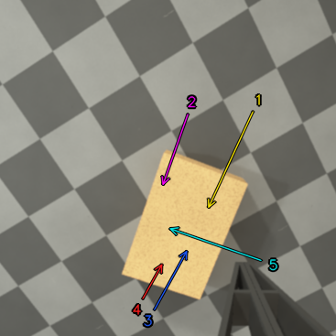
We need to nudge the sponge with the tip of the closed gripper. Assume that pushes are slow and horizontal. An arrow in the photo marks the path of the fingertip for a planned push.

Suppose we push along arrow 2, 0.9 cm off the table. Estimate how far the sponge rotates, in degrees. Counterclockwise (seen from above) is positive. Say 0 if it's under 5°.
18
